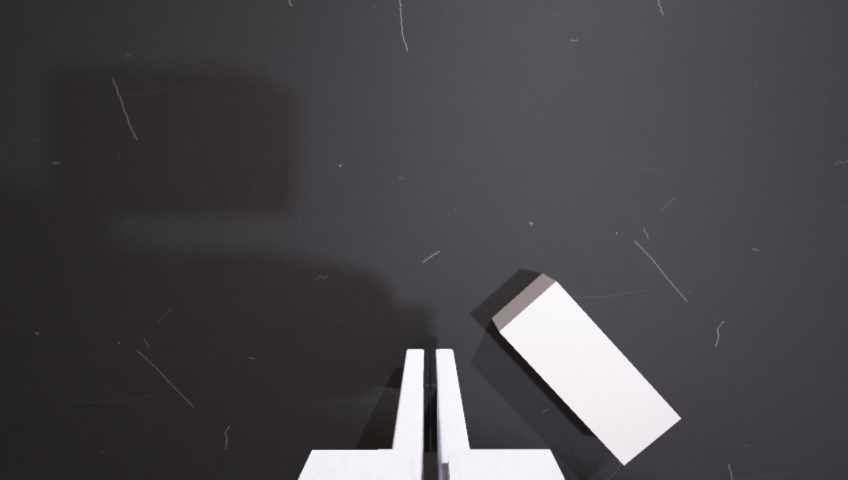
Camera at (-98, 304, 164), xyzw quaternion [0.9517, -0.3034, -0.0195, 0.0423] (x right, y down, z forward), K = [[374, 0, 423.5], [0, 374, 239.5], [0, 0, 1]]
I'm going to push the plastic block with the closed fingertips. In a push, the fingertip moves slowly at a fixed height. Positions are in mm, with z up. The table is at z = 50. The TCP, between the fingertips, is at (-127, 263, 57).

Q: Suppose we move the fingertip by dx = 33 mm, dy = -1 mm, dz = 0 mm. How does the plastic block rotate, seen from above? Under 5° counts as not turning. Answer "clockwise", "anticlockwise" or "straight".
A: clockwise

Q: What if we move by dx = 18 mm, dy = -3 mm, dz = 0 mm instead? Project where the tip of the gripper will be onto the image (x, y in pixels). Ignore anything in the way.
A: (485, 350)
